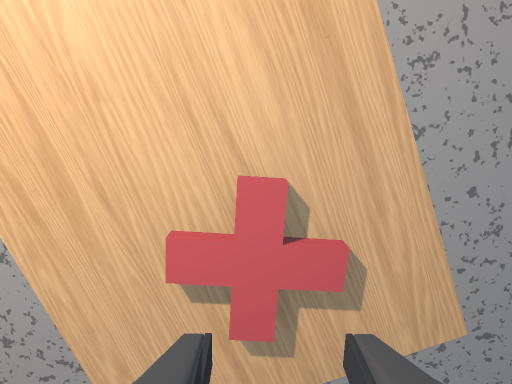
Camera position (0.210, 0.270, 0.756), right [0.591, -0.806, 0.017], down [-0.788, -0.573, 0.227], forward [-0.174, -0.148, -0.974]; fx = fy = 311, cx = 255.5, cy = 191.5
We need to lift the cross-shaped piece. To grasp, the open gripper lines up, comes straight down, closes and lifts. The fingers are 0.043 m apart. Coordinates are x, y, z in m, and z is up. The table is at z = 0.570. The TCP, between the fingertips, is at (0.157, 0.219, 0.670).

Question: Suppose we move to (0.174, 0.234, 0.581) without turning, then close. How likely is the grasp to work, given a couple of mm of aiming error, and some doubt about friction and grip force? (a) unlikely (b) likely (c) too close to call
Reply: c

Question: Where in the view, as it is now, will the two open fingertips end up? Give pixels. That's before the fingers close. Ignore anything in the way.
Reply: (226, 206) and (299, 207)

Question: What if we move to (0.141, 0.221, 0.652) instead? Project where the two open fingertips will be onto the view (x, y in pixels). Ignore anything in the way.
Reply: (192, 343) and (302, 343)

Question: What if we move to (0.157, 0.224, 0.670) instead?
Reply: (201, 342) and (333, 342)

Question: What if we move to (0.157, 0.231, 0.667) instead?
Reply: (184, 326) and (315, 327)

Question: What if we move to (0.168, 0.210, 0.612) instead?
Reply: (253, 259) and (339, 260)

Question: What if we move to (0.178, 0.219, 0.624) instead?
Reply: (250, 244) and (344, 245)

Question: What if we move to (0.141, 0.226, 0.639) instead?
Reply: (185, 316) and (286, 316)
